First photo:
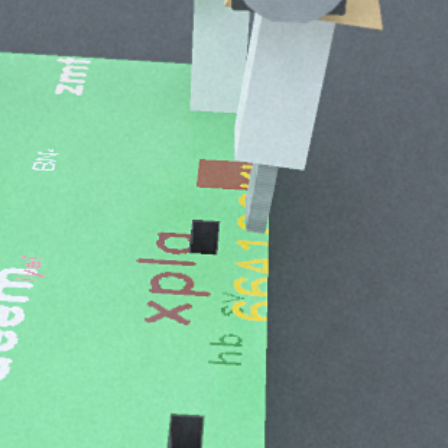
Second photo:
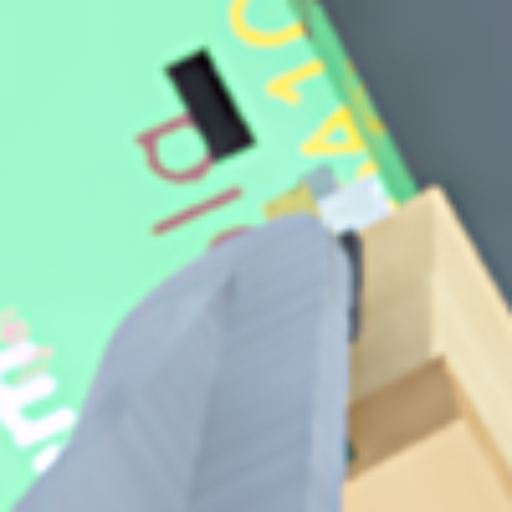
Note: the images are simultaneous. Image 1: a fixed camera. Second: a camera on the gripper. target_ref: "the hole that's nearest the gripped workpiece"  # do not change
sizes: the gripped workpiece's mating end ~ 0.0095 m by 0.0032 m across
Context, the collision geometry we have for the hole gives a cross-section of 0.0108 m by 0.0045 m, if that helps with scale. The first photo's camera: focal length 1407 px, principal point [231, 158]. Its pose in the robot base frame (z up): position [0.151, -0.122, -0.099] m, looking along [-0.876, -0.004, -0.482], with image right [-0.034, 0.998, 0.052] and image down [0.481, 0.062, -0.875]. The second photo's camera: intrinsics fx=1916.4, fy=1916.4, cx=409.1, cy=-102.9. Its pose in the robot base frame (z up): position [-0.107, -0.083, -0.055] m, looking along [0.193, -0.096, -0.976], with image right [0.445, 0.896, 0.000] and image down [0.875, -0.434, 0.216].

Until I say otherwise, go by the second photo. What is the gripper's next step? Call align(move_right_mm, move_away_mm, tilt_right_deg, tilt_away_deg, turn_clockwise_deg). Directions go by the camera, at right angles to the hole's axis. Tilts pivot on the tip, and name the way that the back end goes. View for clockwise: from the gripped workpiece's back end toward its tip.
align(-13.5, -3.6, -5, 4, 2)
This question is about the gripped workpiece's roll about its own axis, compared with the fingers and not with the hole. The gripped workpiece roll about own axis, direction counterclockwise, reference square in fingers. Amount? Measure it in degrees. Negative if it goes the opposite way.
0
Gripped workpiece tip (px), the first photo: [254, 218]
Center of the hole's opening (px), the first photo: [204, 236]
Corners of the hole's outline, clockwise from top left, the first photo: [193, 220], [218, 221], [216, 254], [190, 252]
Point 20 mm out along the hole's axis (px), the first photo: [209, 137]
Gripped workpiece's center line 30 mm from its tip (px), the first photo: [286, 56]
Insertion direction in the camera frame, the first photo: [-0.05, 0.87, 0.48]
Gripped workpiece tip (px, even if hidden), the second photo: [336, 210]
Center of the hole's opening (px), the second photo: [210, 106]
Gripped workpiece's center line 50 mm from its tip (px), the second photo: [380, 459]
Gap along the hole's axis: 11.3 mm
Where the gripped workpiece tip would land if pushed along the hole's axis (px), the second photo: [340, 166]
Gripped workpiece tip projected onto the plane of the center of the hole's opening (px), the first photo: [250, 274]
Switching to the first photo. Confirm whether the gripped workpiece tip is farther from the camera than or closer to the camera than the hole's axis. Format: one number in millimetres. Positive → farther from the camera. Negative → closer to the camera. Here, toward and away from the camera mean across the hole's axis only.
-11.2
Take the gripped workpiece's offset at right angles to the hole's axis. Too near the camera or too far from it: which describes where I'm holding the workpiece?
Too near the camera.
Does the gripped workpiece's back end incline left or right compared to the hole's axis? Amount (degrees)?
Right, 6°
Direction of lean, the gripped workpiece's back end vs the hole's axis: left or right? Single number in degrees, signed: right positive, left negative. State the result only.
6
